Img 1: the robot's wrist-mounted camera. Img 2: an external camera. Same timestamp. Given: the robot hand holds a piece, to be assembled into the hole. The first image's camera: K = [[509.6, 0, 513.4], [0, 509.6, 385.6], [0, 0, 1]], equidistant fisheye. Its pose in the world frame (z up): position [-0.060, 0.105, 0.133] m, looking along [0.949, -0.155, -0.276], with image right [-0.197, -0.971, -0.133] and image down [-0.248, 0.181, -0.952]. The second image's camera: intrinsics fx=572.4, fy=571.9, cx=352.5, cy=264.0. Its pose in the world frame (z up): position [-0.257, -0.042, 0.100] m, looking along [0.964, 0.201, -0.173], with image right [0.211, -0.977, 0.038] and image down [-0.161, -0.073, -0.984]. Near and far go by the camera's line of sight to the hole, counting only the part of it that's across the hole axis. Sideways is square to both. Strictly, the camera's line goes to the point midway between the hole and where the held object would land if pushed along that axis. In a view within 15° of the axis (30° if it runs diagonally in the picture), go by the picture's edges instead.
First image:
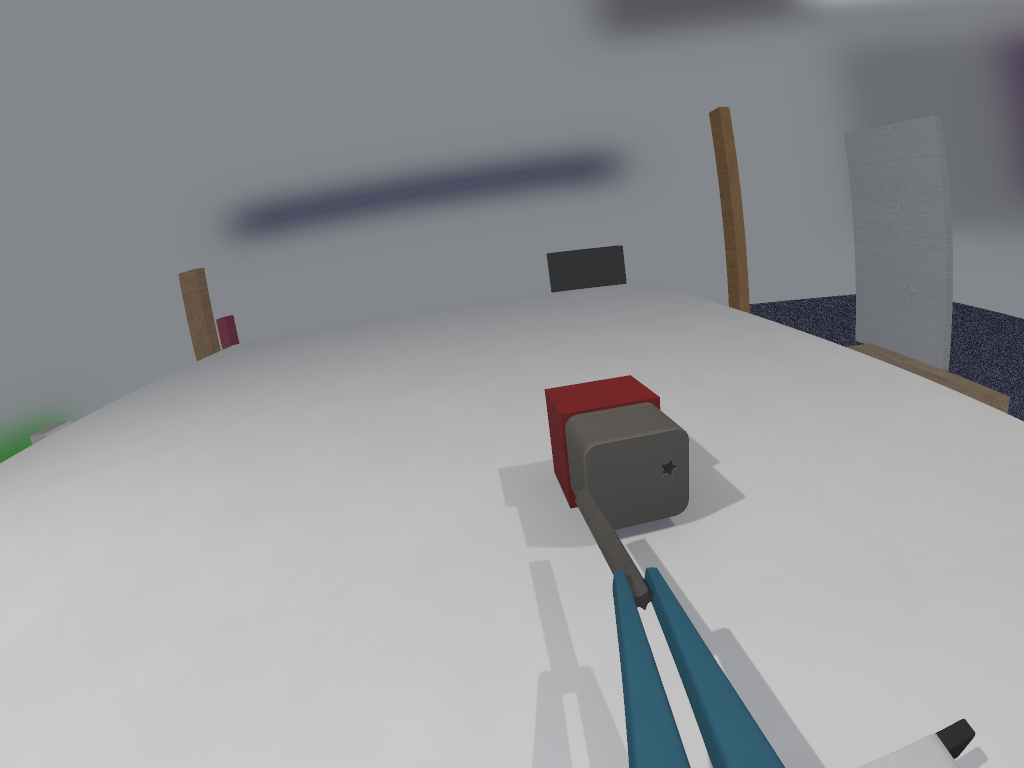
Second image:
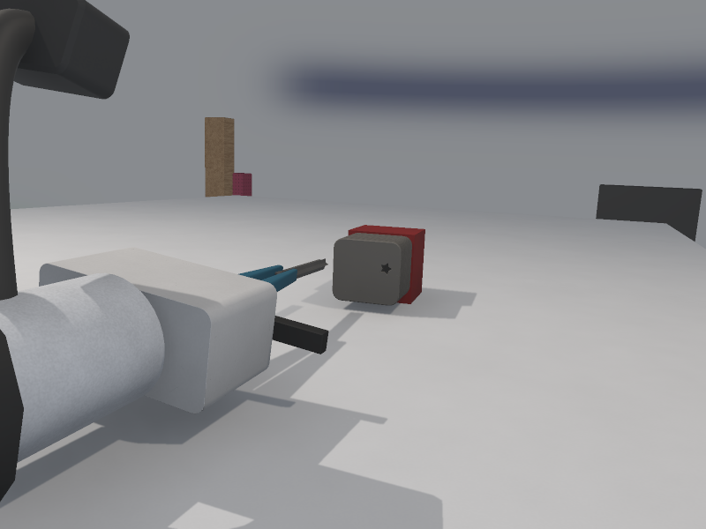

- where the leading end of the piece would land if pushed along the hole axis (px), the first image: (577, 484)
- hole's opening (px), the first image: (669, 468)
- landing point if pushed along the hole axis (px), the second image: (327, 261)
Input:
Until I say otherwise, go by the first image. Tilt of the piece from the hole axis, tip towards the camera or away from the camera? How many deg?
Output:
away, 2°
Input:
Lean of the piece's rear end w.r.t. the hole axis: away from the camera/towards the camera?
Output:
towards
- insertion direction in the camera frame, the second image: [0.29, -0.15, 0.94]
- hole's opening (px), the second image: (385, 268)
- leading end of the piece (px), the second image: (323, 263)
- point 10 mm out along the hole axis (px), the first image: (678, 478)
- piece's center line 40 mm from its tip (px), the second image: (301, 270)
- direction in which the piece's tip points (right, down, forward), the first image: [-0.11, -0.22, 0.97]
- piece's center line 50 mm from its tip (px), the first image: (619, 559)
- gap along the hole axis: 9 mm
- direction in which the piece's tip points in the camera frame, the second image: [0.29, -0.11, 0.95]
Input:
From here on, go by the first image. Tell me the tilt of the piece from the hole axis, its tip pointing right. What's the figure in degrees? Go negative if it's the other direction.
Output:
-1
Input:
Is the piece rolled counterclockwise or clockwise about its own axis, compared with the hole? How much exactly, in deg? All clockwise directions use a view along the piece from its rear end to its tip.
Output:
clockwise, 7°
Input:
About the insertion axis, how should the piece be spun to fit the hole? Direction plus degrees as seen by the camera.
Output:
CCW 7°
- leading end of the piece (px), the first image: (582, 494)
